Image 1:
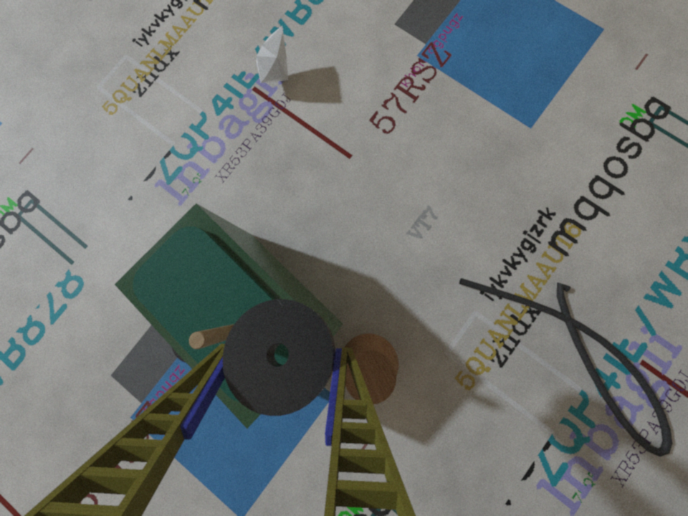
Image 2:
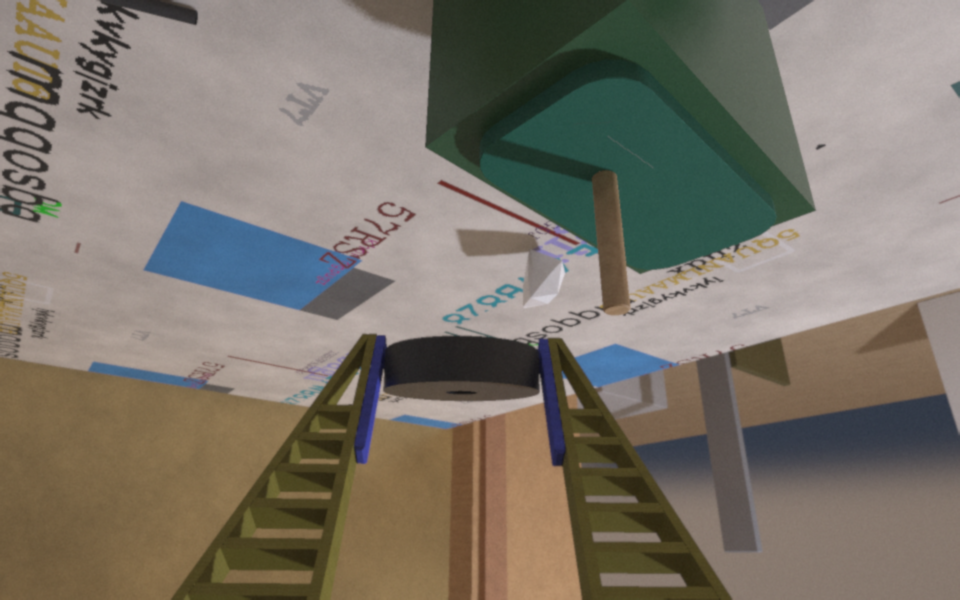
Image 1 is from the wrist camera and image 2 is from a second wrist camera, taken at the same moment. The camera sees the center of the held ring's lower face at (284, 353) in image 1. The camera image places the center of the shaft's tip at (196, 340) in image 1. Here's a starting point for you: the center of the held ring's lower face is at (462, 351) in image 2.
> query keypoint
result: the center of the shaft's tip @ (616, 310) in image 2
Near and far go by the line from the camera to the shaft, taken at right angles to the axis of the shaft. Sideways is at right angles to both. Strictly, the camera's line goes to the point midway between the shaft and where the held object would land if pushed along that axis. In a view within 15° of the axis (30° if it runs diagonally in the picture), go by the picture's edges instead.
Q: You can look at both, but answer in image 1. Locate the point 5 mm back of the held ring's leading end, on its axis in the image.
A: (280, 354)
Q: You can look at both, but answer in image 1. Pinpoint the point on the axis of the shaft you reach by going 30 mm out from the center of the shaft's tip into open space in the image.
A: (141, 354)
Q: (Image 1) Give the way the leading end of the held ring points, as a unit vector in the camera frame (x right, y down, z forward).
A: [0.05, 0.27, 0.96]
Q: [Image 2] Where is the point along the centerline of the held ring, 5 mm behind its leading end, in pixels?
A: (461, 374)
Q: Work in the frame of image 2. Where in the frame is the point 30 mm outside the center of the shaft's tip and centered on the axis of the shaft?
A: (629, 438)
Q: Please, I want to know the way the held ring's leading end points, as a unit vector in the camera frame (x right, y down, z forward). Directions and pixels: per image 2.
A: [0.01, -0.96, 0.27]
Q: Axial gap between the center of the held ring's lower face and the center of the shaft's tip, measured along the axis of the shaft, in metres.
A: 0.012 m
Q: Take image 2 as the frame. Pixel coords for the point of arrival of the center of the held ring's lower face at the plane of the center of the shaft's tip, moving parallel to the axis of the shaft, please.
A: (463, 304)
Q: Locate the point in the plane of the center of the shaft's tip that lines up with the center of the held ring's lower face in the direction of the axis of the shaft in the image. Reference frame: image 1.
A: (292, 348)
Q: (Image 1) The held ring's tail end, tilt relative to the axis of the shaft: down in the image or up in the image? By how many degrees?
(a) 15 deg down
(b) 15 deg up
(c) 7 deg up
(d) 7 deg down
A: c
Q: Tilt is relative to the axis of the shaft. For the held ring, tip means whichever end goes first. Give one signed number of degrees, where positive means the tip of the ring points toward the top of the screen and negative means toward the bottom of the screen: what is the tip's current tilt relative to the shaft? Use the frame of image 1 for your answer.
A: -7
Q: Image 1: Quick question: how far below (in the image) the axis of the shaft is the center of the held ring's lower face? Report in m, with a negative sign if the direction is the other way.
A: 0.016
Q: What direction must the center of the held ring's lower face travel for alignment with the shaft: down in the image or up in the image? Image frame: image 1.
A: up
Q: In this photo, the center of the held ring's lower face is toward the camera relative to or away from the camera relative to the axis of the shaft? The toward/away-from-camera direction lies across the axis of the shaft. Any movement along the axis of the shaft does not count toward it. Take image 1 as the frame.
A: toward
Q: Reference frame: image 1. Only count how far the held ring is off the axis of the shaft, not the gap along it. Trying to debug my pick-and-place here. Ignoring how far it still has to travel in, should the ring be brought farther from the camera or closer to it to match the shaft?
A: Farther
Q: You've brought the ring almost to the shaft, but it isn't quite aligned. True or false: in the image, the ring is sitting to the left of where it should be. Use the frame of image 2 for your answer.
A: True
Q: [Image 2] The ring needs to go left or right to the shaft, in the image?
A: Right
